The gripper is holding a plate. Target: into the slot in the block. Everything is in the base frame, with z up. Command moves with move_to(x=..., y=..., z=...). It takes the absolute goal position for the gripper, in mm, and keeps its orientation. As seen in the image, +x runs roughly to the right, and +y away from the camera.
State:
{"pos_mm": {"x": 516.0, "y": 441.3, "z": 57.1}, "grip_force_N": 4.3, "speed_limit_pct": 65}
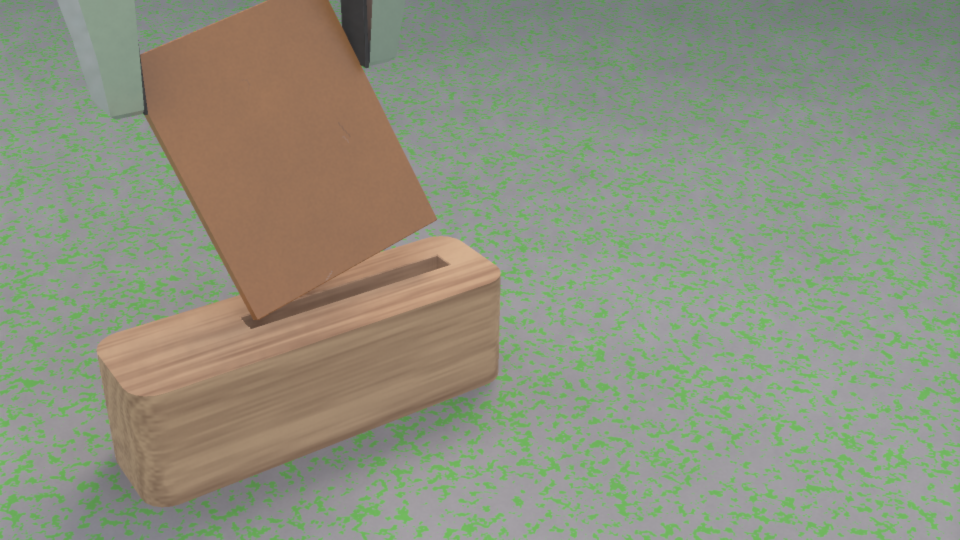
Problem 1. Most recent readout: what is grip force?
4.3 N
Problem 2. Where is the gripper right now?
{"x": 516.0, "y": 441.3, "z": 57.1}
